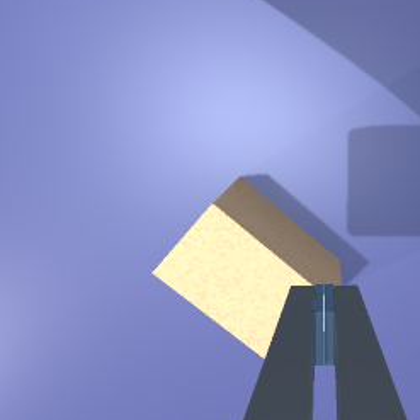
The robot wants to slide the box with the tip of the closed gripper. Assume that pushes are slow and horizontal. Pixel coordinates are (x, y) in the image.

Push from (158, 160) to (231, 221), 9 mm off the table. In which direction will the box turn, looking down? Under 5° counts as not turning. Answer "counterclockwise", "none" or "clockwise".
none
